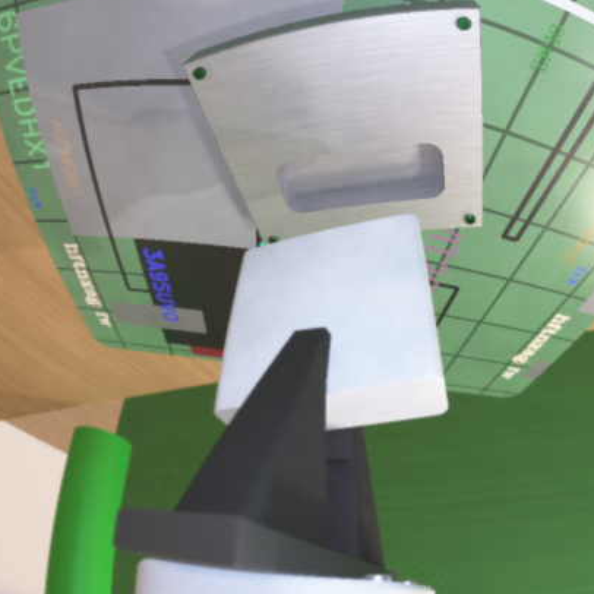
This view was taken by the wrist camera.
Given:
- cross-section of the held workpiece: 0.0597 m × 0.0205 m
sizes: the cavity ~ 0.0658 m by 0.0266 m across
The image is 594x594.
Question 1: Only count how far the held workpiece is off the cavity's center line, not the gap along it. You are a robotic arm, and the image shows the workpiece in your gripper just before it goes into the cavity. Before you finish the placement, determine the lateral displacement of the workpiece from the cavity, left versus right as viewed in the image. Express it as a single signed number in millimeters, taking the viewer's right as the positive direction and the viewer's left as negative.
-5.9 mm
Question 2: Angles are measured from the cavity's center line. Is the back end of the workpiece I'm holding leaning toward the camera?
Yes.
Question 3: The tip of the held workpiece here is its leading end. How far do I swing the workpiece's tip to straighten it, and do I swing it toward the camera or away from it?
2.4°, toward the camera
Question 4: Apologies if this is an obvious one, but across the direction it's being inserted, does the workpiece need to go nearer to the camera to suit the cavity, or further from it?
nearer
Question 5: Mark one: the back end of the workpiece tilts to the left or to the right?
right
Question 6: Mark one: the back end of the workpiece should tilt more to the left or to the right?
left
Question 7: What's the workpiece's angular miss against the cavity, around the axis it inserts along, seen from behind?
2.8 degrees counterclockwise
